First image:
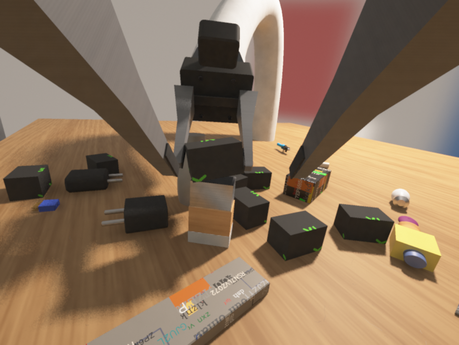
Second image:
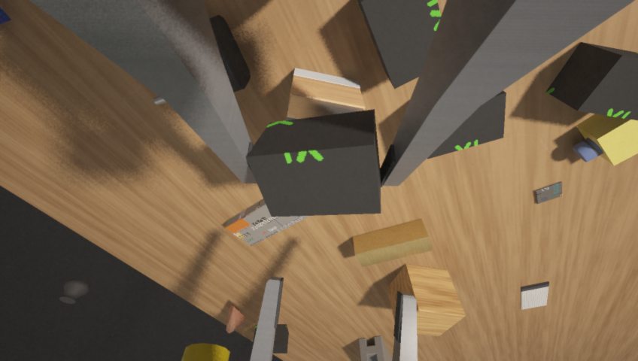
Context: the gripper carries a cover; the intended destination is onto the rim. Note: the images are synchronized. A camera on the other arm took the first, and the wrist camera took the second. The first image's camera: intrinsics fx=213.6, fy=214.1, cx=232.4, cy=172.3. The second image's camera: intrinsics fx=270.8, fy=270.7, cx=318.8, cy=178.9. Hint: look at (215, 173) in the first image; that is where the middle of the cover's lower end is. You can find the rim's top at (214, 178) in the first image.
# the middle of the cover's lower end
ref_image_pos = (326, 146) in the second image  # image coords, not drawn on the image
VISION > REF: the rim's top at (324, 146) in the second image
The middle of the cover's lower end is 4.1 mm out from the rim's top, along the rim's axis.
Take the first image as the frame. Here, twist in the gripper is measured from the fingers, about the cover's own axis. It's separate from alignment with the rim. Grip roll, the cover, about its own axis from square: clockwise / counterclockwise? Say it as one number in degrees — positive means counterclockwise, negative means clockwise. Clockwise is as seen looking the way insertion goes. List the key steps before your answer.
Across its leading end, its midline runs from (190, 177) to (238, 168)
Square in the fingers, that would run from (190, 175) to (240, 170)
So it's rolled about 13° counterclockwise
Answer: 13
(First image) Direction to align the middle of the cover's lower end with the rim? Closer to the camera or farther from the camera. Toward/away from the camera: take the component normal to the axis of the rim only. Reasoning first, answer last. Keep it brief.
The first image: leading end at (215, 173), rim at (214, 178)
The second image: leading end at (326, 146), rim at (324, 146)
Let g be the gap along the axis, d the offset away from the first image's camera, and s the offset to the right in the first image
s ≈ 0.9 mm
In the first image it looks 4.6 mm out along the axis: 0.93 g + 0.37 d = 4.6
In the second image it looks 0.3 mm out along the axis: 0.53 g - 0.84 d + 0.04 s = 0.3
Solving: g = 4.1 mm, d = 2.2 mm
Answer: closer
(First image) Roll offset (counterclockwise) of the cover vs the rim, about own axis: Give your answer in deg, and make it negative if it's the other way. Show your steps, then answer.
Across its leading end, its midline runs from (190, 177) to (238, 168)
Matched to the rim, that would run from (191, 174) to (240, 172)
So it's rolled about 23° counterclockwise
Answer: 23
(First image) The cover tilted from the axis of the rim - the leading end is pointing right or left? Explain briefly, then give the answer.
Leading end at (215, 173)
20 mm back along its center line: (212, 149)
If it were straight, that would be at (217, 149)
The difference has a component of 4.2 px left
At about 1.26 px/mm, that's 4.2 / 1.26 = 3.3 mm
Its rear end leans asin(3.3 / 20) = 9° that way, so its leading end points right
Answer: right
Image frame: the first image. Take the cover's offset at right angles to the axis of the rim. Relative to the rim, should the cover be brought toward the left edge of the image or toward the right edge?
It should be brought toward the left edge.
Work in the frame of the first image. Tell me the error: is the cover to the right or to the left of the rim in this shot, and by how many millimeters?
To the right, 0.9 millimeters
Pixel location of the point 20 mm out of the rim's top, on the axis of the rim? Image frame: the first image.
(215, 155)
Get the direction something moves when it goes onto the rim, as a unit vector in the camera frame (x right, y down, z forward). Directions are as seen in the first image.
[-0.08, 0.94, 0.34]
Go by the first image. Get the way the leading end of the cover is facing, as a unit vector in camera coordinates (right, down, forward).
[0.08, 0.94, 0.33]
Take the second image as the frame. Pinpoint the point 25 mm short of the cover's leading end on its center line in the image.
(315, 185)
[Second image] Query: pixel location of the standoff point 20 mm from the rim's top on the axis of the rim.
(324, 175)
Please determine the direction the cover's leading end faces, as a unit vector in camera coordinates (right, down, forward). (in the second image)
[0.17, -0.60, 0.78]
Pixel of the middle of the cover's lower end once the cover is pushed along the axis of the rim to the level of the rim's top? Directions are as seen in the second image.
(326, 141)
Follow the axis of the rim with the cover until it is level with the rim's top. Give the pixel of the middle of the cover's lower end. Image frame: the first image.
(215, 177)
